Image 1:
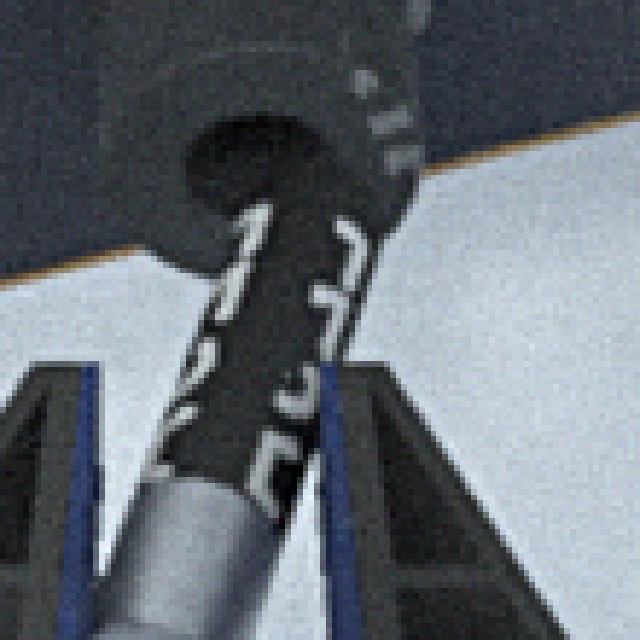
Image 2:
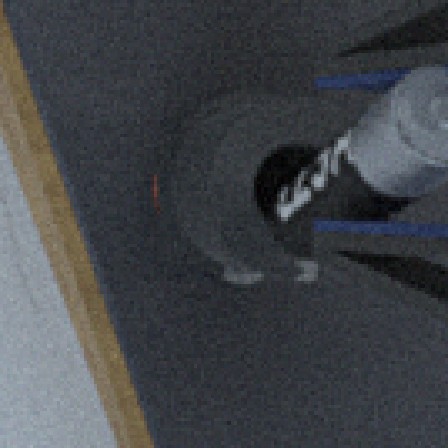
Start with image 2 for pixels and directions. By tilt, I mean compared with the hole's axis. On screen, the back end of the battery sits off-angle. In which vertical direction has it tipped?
Up
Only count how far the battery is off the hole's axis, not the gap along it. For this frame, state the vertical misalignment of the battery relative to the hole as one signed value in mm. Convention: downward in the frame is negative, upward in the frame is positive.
-4.2 mm
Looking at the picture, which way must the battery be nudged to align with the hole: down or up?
Up
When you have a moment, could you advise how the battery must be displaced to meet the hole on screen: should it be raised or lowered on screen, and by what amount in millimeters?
Raised, 4.2 mm
